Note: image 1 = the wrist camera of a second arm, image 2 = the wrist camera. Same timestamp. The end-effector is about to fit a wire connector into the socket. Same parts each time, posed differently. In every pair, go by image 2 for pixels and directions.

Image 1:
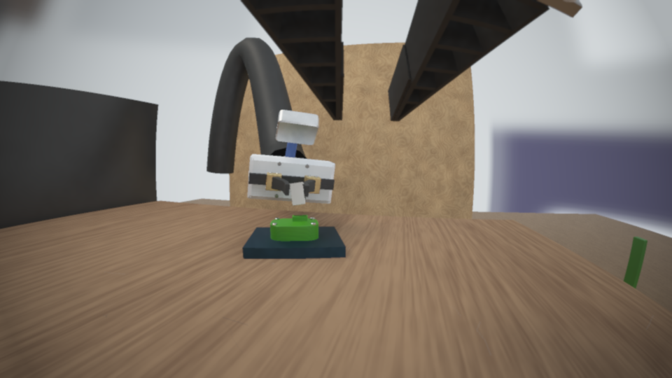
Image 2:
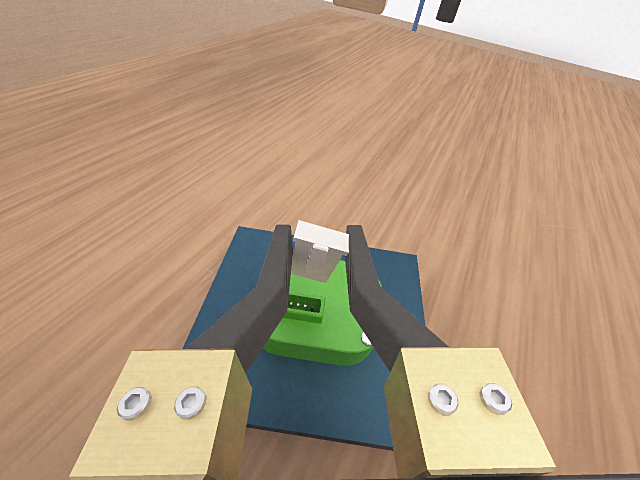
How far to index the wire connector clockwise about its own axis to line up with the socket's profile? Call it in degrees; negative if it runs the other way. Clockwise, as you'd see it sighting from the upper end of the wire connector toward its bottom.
-2
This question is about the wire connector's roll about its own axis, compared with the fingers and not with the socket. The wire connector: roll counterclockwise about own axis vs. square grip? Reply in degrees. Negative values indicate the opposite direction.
-11
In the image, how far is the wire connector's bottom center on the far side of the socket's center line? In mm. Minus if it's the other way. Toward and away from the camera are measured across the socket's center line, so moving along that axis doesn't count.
5
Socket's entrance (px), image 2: (301, 303)

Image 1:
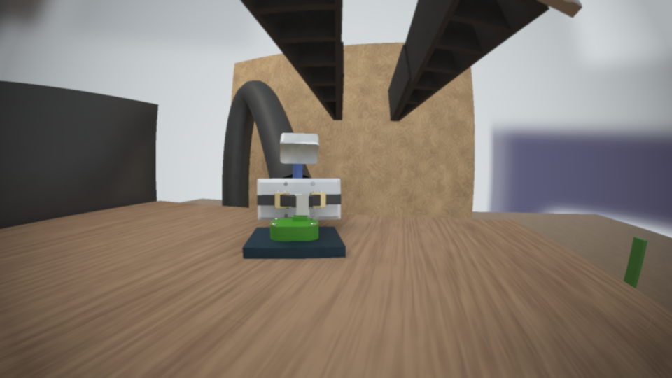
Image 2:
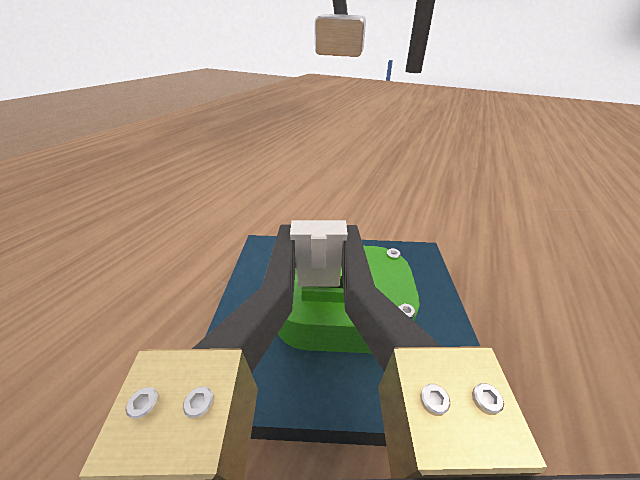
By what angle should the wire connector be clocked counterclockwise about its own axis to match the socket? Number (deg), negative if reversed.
-3
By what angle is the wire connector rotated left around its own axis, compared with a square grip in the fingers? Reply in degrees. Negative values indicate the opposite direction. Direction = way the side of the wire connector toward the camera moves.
0
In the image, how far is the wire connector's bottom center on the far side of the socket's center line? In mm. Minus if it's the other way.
0
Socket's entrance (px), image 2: (327, 281)

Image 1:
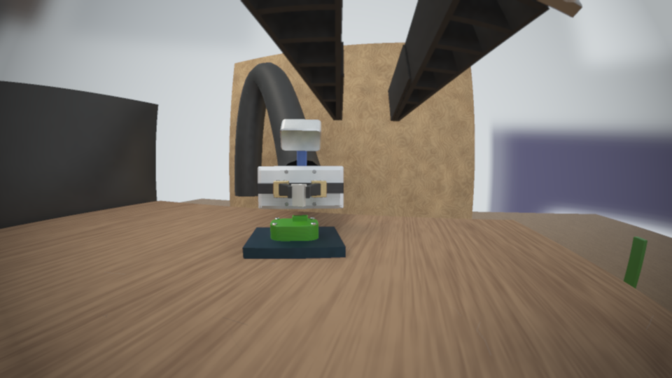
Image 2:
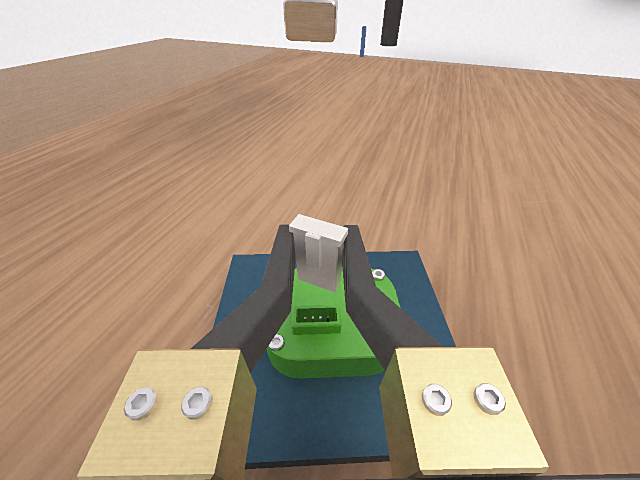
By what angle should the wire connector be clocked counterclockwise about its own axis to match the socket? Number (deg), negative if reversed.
26
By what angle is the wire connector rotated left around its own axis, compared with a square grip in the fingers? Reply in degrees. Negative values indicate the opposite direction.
25
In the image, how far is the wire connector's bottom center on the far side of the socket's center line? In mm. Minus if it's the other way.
6
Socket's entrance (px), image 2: (316, 314)
